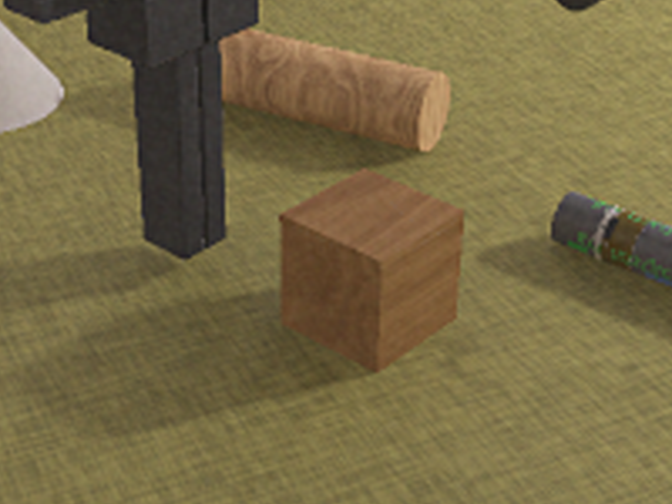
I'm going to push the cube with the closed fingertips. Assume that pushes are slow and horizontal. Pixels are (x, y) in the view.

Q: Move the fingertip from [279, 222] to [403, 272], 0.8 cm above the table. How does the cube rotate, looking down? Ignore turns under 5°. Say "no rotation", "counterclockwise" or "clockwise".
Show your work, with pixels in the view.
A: In the view, it goes mostly right.
The center of mass is at [370, 267]. Projected to the push's height, it's at [369, 295].
The push's line passes above the center of mass.
Pushing right, above the center of mass, turns it clockwise.
Answer: clockwise
